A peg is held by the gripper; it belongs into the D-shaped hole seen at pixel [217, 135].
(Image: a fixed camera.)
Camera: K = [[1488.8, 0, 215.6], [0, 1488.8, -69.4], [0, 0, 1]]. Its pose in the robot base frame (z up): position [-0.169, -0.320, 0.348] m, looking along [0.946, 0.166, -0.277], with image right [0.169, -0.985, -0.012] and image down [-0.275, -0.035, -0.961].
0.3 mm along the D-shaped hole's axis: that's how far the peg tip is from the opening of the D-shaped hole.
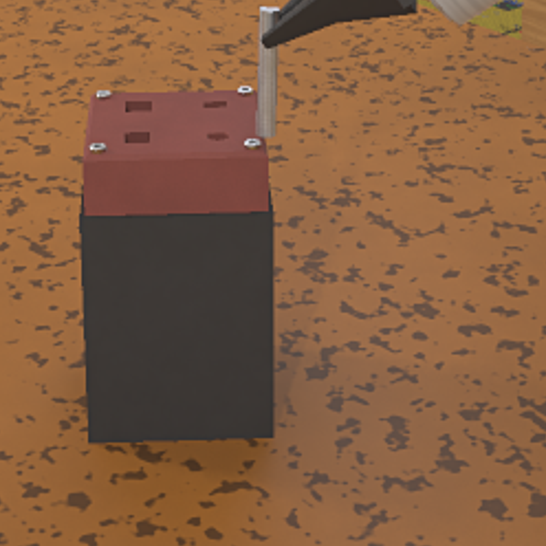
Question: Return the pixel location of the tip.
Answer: [266, 134]
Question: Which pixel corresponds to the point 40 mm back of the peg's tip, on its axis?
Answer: [268, 32]
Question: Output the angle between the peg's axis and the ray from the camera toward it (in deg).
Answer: 69°
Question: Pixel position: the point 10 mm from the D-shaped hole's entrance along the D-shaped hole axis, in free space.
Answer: [217, 110]
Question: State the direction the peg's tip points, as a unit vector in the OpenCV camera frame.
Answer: [-0.02, 0.97, 0.23]
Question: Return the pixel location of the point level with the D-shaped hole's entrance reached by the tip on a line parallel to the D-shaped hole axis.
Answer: [266, 135]
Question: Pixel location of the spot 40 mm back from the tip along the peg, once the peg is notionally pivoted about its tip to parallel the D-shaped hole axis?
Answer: [265, 34]
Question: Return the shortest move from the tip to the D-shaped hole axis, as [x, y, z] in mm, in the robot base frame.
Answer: [-3.0, 18.0, 0.0]
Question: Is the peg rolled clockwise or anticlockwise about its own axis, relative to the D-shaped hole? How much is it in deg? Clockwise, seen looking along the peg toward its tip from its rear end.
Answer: Can't tell exactly from this view: probably between 31° clockwise and 21° anticlockwise. I'd look again from closer, or from another side.
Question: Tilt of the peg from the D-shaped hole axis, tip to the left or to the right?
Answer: Left
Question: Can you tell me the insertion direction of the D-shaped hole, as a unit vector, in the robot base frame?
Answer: [0.00, 0.00, -1.00]
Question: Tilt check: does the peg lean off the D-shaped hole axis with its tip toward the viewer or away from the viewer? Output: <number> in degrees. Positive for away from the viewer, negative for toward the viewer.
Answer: -3
